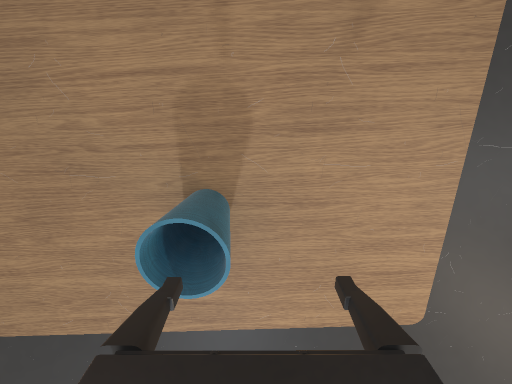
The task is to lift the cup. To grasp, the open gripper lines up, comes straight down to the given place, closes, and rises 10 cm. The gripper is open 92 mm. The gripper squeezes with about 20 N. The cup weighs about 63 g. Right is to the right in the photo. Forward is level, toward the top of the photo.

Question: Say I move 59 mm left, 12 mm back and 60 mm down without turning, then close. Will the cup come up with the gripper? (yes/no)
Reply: yes

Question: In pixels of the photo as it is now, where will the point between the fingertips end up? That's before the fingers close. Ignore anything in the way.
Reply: [189, 244]

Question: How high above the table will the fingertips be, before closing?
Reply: 71 mm
